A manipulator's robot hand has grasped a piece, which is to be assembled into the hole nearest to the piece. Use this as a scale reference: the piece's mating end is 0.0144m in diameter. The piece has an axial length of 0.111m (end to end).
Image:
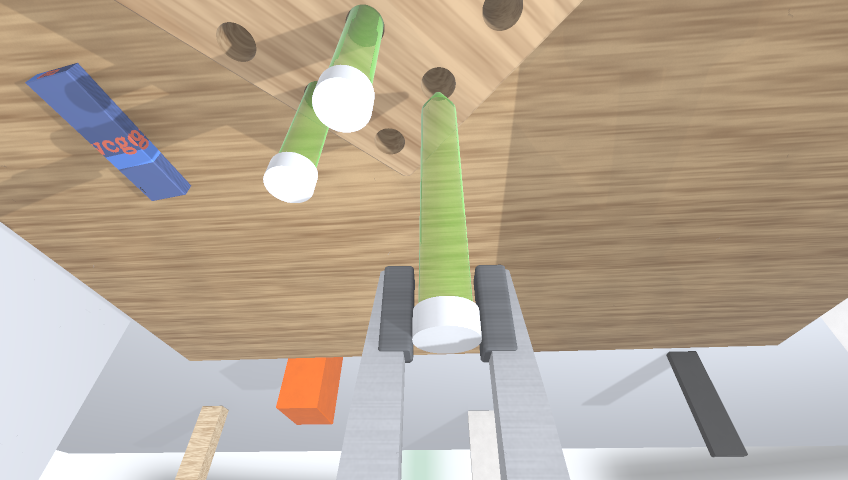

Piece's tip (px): (438, 95)
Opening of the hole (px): (438, 84)
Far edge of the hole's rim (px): (439, 100)
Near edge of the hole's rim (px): (437, 67)
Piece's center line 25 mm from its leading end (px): (439, 130)
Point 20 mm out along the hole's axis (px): (439, 107)
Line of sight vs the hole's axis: 26°
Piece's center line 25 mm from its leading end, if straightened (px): (439, 127)
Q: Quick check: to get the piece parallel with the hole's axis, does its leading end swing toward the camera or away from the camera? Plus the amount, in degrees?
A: 3° away
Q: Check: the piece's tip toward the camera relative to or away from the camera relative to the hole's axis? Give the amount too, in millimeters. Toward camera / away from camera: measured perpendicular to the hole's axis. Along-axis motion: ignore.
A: 0.4 mm away
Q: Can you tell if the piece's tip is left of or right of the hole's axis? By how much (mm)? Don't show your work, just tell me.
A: 0.3 mm left
